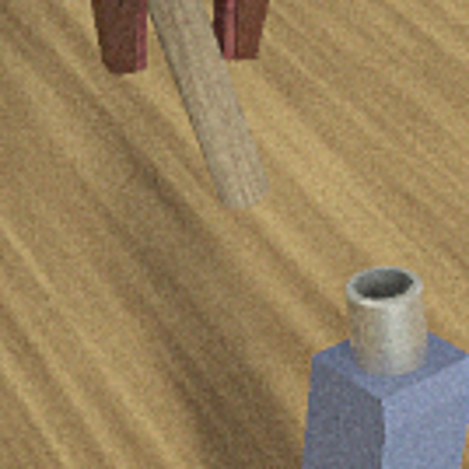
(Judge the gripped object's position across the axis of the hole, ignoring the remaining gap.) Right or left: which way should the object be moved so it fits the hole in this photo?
right

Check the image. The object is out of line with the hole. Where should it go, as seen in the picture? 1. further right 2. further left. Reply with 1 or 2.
1

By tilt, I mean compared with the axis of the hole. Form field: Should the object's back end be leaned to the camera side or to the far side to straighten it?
The back end should be leaned 8° to the far side.

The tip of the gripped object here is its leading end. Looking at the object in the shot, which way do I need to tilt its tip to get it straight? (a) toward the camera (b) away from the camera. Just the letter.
a

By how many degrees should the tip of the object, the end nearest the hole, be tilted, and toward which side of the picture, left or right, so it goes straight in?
10° to the left

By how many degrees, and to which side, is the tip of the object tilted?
10° to the right

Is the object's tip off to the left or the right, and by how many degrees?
The right, 10°

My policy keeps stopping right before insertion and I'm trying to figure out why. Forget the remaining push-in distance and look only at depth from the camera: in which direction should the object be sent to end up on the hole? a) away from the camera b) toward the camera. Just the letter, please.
b
